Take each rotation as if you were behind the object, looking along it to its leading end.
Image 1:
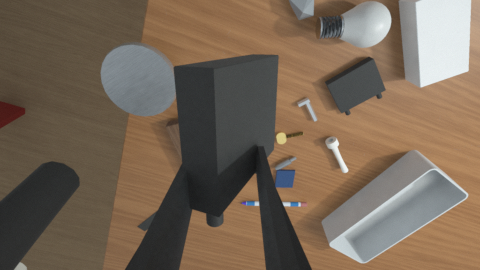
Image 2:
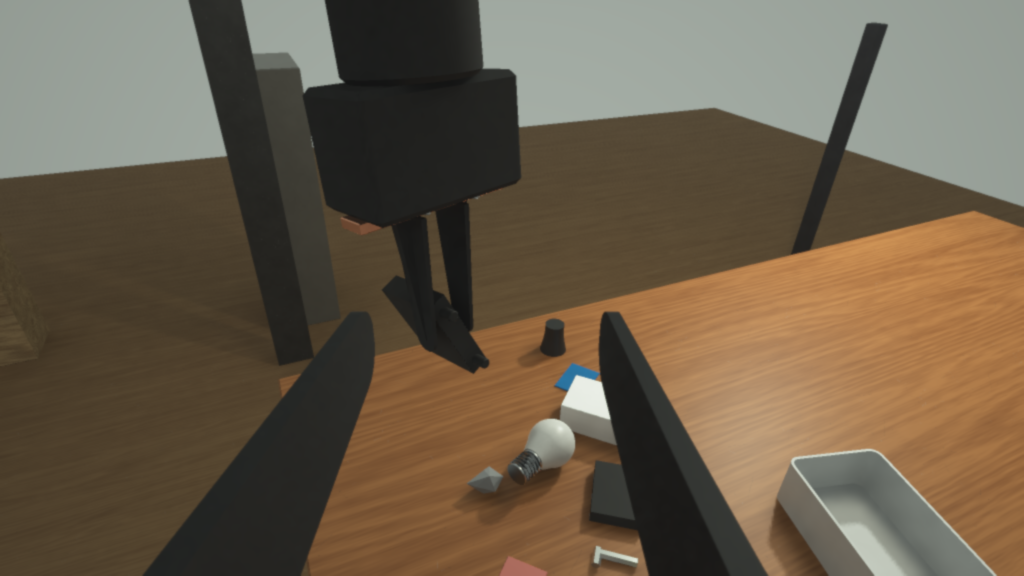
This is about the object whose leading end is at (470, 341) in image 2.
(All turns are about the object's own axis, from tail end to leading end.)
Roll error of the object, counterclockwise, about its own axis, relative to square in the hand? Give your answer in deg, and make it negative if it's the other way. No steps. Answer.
-25

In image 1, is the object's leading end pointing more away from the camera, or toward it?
away

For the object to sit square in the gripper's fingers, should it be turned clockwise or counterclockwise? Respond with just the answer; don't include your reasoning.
counterclockwise
